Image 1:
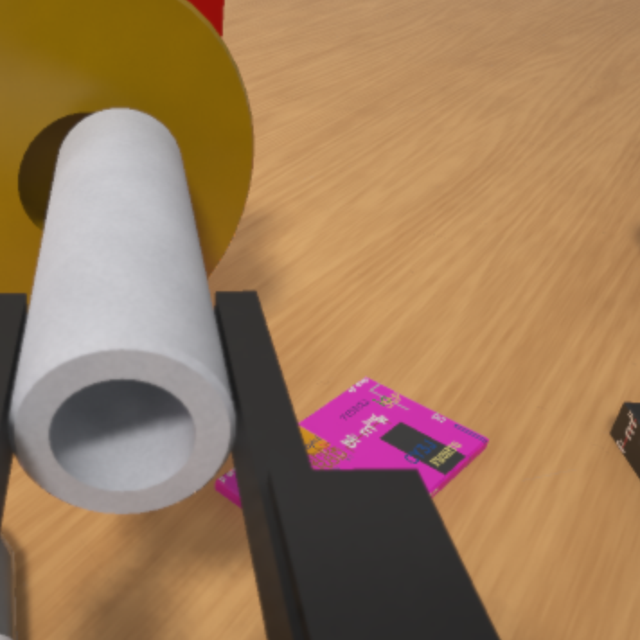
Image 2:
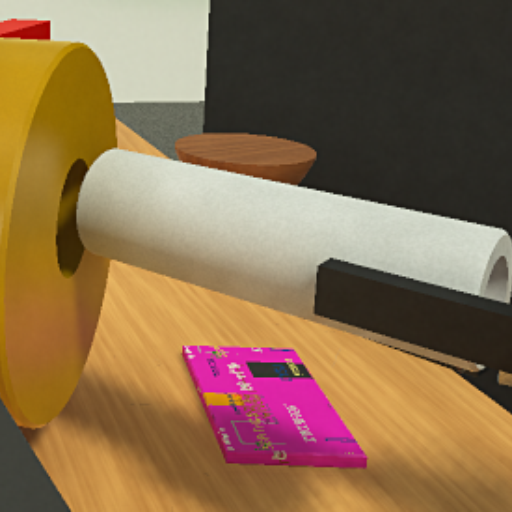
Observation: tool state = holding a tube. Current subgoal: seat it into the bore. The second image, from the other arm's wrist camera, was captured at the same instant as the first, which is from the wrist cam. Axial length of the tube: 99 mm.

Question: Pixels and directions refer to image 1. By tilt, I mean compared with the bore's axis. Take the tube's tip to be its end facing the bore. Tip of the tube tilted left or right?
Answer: Right
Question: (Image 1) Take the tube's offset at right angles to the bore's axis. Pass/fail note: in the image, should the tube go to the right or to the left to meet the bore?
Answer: To the left
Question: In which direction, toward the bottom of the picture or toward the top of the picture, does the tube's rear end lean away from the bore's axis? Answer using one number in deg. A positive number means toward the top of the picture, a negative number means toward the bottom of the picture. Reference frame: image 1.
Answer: -1
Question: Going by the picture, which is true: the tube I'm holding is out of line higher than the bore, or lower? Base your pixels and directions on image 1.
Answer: higher
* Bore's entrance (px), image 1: [83, 179]
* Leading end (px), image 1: [119, 171]
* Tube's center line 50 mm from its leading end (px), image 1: [120, 266]
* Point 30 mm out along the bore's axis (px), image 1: [124, 224]
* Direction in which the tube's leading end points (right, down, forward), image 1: [-0.01, -0.55, 0.84]
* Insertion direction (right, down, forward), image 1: [-0.35, -0.51, 0.79]
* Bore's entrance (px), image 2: [74, 217]
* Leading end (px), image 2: [108, 201]
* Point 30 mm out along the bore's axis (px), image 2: [180, 232]
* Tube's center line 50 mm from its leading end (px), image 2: [274, 244]
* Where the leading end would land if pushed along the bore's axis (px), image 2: [82, 198]
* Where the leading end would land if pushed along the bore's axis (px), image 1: [109, 161]
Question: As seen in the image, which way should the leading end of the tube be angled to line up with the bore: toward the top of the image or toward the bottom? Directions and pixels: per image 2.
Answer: bottom
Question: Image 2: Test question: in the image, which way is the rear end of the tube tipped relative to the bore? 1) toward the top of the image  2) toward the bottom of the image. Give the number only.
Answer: 2
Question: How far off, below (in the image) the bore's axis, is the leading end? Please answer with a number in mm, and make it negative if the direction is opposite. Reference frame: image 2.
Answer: -6
